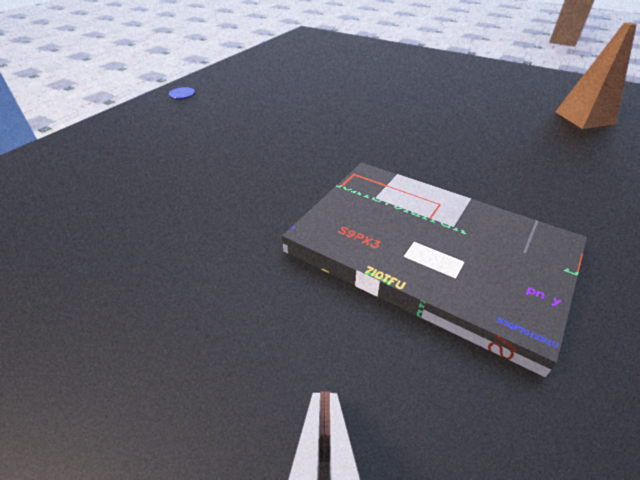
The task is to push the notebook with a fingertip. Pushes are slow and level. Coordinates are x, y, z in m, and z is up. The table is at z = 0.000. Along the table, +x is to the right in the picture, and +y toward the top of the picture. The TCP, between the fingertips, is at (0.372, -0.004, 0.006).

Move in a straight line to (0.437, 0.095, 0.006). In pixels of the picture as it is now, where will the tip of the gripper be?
(435, 234)

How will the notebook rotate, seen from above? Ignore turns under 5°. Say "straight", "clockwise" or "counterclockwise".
straight

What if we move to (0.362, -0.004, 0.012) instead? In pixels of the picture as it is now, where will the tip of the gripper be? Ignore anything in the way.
(298, 396)

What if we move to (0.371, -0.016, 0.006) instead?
(321, 434)

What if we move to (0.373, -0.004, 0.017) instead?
(326, 389)
